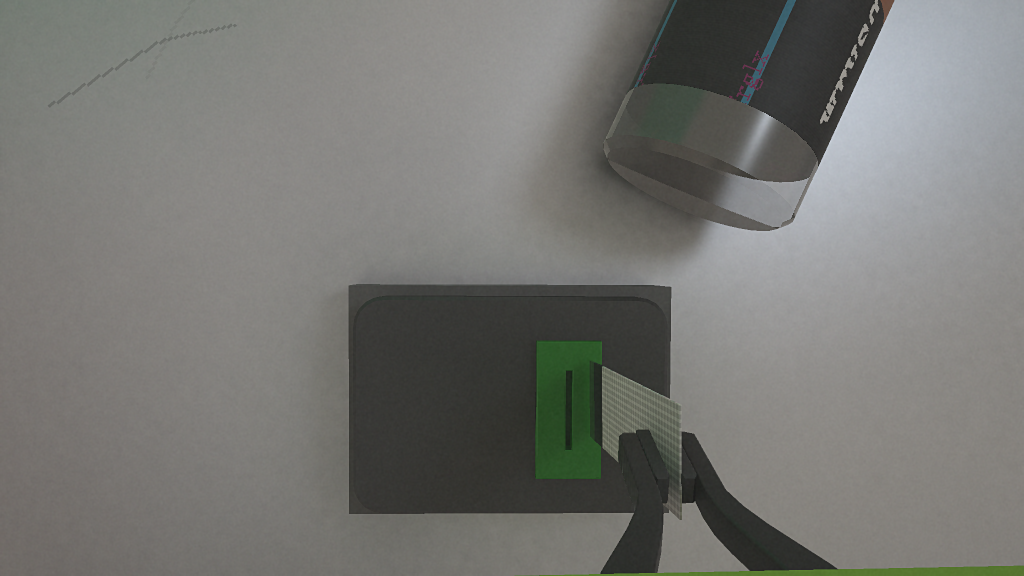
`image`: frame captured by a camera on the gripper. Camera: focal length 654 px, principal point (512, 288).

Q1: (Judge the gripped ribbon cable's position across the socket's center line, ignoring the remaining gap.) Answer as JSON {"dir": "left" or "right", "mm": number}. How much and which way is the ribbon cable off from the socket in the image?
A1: {"dir": "right", "mm": 5}
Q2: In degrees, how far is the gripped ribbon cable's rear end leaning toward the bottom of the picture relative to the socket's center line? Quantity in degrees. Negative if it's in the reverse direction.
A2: 0
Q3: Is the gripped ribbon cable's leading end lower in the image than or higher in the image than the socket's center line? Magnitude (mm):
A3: Higher, 3 mm
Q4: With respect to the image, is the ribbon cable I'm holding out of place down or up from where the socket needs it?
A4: up
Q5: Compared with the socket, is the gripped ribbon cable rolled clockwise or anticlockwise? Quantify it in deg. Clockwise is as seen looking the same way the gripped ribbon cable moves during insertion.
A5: Anticlockwise, 1°
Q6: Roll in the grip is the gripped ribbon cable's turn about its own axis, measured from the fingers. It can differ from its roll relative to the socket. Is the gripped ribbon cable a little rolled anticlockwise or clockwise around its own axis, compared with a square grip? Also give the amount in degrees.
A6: 0°
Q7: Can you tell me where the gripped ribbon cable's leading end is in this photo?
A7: (590, 398)
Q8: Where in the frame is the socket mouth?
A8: (569, 410)
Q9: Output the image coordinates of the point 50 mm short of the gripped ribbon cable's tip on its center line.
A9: (674, 457)
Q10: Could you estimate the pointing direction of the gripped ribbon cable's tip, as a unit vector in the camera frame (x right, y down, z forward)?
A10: [-0.14, -0.02, 0.99]
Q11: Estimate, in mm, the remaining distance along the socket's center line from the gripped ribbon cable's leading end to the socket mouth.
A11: Hard to tell when looking along the axis: probably 0 to 9 mm. A side view would settle it.
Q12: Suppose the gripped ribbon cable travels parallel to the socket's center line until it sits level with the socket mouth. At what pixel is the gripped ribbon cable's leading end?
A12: (589, 397)
